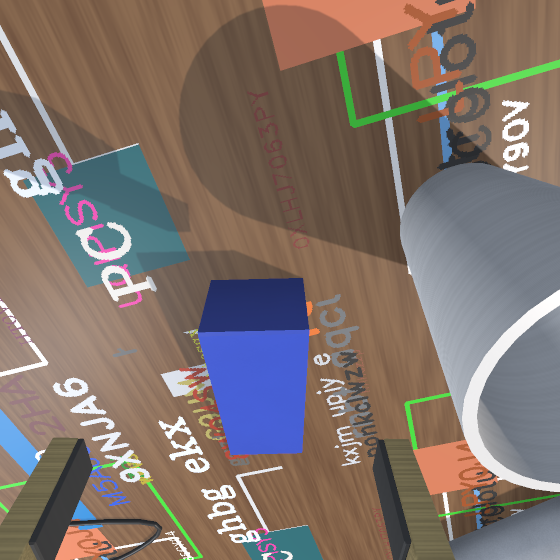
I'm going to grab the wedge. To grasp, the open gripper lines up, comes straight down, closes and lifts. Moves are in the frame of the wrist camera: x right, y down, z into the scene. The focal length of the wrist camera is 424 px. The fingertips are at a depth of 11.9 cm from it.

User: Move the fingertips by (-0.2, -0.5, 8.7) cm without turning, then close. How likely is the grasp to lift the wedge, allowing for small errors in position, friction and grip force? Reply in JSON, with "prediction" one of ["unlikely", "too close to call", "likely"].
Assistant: {"prediction": "likely"}
